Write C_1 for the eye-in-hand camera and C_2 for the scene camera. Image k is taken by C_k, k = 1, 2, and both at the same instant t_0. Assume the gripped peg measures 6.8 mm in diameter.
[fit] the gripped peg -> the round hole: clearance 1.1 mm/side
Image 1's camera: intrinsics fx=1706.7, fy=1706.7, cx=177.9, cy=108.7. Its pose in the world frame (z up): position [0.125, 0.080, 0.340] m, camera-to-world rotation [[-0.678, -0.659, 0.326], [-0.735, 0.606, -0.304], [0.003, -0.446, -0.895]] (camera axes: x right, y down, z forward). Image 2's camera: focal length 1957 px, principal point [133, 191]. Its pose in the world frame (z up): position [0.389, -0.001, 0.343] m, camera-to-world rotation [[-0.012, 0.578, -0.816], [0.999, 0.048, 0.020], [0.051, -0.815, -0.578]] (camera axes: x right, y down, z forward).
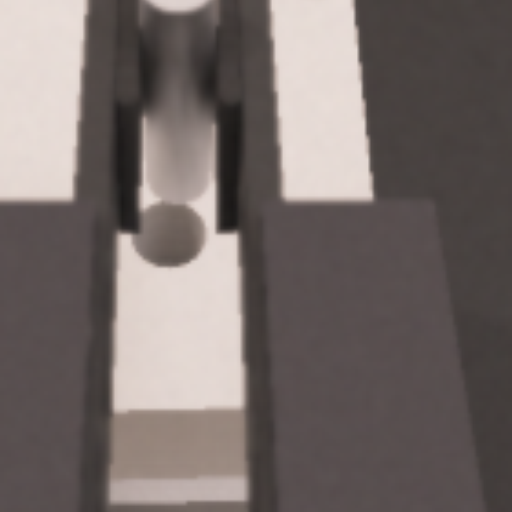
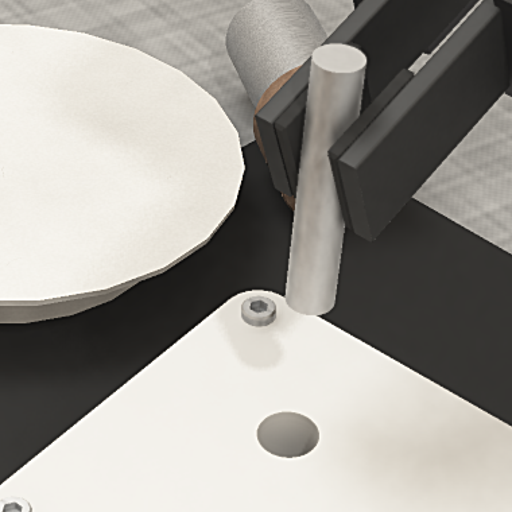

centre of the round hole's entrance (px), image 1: [168, 234]
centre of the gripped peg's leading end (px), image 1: [178, 175]
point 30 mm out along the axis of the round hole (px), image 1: [167, 93]
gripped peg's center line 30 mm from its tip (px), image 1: [178, 30]
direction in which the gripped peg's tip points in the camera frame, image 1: [0.00, 0.46, 0.89]
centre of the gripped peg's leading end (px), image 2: [309, 299]
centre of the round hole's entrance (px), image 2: [288, 434]
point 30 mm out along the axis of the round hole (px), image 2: [294, 279]
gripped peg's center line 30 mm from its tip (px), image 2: [331, 118]
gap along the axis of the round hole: 22.1 mm
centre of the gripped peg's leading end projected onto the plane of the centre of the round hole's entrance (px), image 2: [304, 411]
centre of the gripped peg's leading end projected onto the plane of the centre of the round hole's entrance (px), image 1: [178, 272]

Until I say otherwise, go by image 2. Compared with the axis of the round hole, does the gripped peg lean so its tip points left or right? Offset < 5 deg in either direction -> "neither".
neither

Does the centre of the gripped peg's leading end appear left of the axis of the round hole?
no

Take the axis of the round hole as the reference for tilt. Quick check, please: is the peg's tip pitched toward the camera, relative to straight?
Yes

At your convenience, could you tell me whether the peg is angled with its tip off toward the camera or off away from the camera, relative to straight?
Toward

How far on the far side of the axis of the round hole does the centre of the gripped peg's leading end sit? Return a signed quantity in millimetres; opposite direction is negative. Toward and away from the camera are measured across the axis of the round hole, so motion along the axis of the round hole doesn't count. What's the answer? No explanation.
4.7

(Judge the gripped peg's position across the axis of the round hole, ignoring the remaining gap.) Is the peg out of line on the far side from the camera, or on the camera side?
On the far side from the camera, 4.7 mm.
